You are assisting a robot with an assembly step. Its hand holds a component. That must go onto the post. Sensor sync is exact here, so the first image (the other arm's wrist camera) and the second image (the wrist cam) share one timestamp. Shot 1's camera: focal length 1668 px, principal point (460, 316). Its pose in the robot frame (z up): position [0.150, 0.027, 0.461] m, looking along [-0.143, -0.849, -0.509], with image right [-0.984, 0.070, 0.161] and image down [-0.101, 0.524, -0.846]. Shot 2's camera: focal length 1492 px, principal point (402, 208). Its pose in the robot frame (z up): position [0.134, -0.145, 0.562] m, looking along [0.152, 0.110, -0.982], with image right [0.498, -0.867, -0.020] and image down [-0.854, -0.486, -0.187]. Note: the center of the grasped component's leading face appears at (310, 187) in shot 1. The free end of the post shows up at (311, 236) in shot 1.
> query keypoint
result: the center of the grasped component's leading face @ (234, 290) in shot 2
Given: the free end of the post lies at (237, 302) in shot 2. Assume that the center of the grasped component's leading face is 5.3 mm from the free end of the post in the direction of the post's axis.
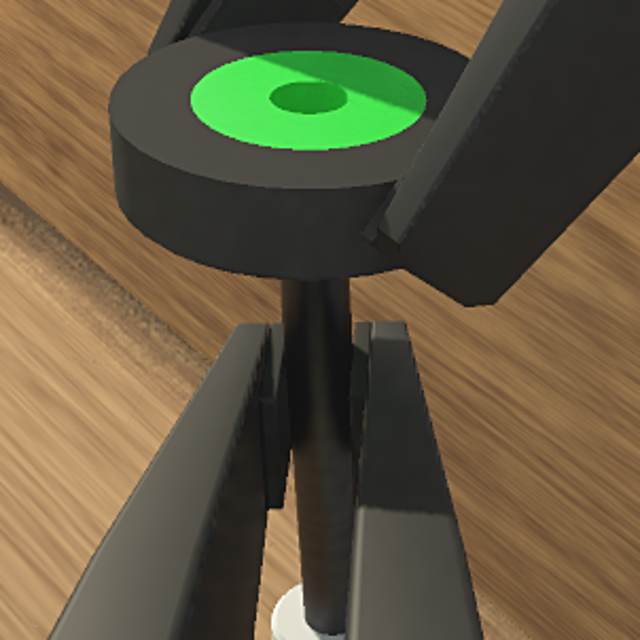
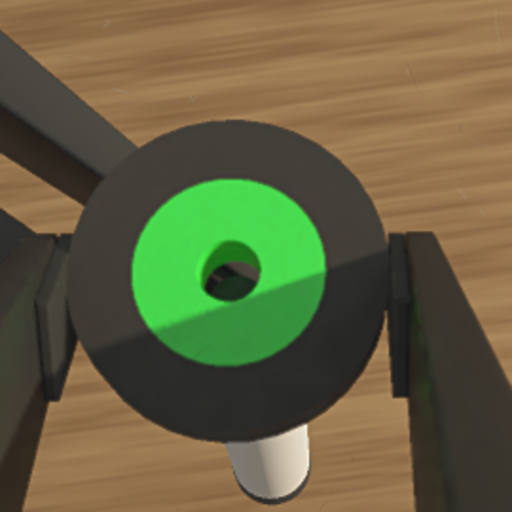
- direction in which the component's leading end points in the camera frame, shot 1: [-0.04, 0.85, 0.53]
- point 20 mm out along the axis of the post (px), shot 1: (299, 42)
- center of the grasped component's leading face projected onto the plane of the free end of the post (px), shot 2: (237, 303)
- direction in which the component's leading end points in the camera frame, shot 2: [-0.04, 0.29, 0.95]

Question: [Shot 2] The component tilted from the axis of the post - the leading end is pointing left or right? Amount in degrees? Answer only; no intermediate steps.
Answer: right, 1.1°
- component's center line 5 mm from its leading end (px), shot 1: (309, 139)
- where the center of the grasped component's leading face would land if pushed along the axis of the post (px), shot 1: (313, 236)
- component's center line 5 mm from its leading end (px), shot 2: (231, 280)

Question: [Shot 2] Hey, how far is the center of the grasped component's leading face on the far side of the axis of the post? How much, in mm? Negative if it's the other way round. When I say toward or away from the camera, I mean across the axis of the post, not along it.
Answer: -0.1

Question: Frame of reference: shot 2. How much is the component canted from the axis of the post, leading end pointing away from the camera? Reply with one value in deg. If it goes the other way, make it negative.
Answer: 2.4

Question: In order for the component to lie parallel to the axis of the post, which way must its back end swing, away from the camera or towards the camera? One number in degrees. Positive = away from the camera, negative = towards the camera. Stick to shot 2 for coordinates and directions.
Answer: 2.4

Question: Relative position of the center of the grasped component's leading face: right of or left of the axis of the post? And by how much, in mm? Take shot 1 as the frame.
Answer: right, 0.1 mm

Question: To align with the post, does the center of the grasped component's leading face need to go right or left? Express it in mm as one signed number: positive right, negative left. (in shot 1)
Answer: -0.1

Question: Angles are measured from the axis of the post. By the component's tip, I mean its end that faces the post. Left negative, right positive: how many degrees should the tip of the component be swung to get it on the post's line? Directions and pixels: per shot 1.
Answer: 2.6°
